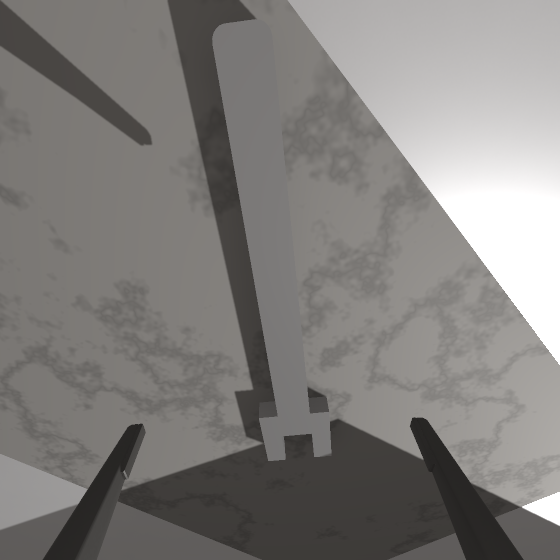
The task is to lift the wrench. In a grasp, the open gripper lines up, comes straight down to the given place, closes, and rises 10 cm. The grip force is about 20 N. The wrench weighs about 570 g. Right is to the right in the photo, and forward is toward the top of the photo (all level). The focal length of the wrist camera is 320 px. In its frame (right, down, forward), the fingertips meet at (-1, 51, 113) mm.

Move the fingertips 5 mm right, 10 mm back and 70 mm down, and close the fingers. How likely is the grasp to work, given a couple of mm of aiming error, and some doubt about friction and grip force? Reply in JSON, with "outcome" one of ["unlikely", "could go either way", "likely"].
{"outcome": "likely"}

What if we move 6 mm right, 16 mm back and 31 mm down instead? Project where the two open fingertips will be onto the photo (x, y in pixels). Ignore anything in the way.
(187, 390) and (390, 385)

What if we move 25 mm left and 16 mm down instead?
(93, 393) and (332, 387)

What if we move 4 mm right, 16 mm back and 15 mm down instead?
(174, 418) and (397, 412)

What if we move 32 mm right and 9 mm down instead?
(237, 404) and (483, 398)

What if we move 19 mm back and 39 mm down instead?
(180, 379) and (372, 375)

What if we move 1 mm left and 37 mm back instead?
(161, 486) and (389, 480)

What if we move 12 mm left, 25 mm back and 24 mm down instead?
(147, 416) and (353, 411)
